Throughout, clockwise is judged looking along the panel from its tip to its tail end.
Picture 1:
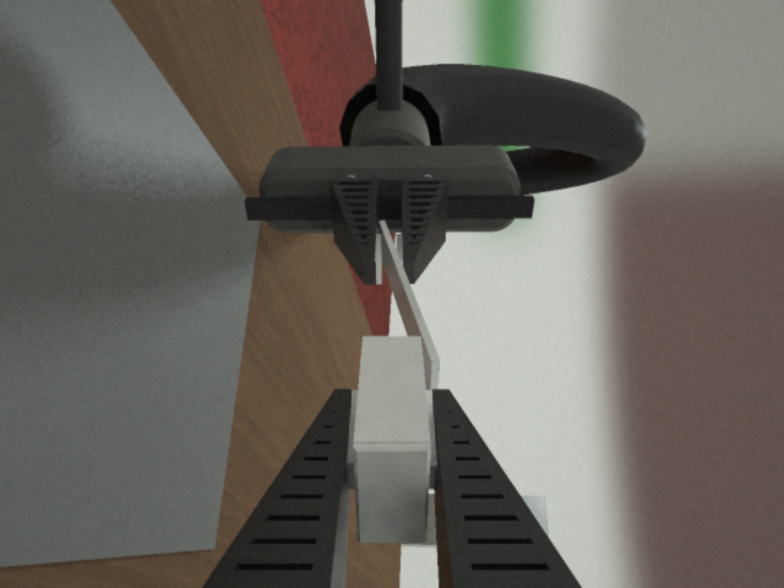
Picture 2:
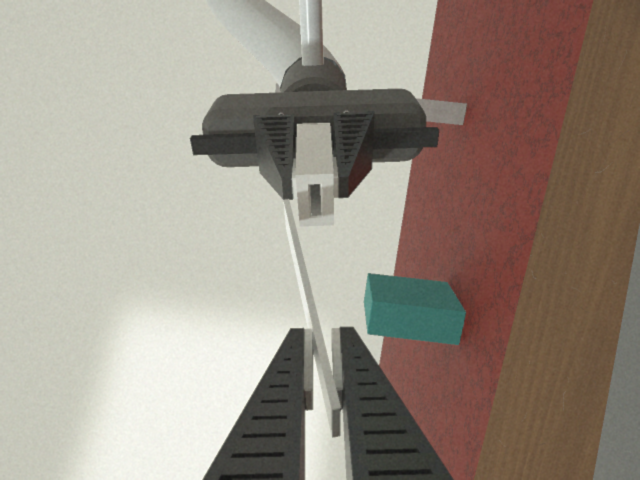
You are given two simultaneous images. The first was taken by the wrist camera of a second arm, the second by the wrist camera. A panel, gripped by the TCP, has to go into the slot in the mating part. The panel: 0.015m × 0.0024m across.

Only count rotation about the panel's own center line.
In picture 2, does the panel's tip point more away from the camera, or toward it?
away
